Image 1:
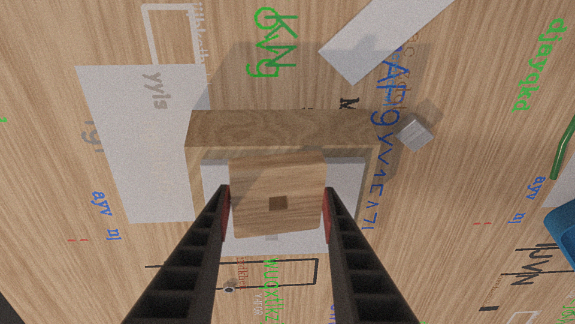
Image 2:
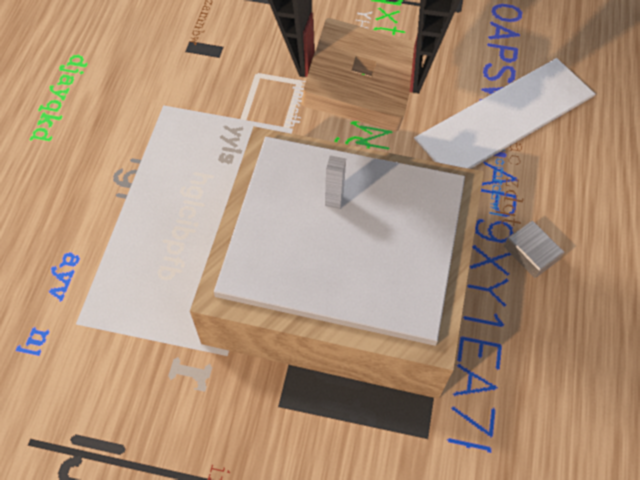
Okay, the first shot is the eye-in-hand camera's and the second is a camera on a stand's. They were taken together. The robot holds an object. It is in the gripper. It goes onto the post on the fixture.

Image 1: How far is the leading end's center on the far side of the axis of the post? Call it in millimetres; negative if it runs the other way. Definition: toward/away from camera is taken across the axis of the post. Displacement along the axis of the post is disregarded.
-38.5

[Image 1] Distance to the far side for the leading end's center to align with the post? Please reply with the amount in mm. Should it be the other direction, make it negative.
38.5
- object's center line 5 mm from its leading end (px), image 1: (276, 196)
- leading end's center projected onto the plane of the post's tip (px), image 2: (358, 89)
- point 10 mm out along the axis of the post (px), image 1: (272, 252)
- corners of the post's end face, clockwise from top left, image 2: (329, 155), (346, 158), (342, 172), (326, 168)
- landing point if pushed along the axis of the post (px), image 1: (274, 181)
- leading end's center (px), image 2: (359, 81)
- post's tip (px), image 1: (271, 236)
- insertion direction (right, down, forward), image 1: [-0.07, -0.64, 0.77]
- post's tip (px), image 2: (336, 163)
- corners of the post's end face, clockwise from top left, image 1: (265, 232), (278, 232), (277, 240), (265, 240)
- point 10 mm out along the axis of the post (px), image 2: (337, 148)
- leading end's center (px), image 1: (275, 188)
